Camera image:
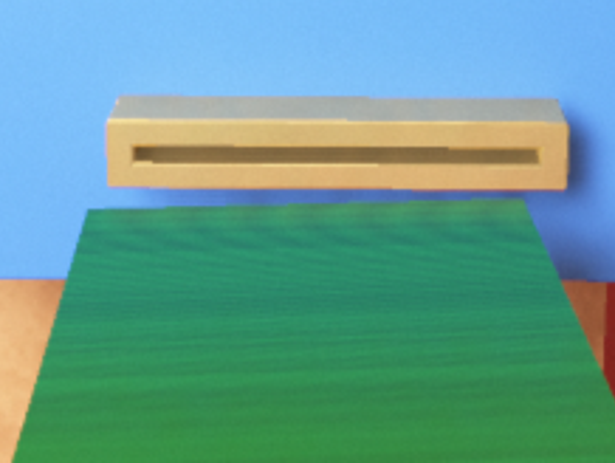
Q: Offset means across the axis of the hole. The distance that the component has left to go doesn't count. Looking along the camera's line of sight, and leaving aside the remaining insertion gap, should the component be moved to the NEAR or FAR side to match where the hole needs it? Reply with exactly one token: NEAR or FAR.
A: NEAR
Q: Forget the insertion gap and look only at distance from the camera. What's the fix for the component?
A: Move it toward the camera.
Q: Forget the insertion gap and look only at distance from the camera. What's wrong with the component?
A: Too far from the camera.
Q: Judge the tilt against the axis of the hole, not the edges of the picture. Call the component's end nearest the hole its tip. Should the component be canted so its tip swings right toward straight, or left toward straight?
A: Right
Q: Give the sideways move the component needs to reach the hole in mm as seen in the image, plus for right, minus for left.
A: +4.4 mm
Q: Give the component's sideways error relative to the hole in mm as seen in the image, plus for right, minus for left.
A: -4.4 mm
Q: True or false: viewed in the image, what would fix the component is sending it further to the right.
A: True
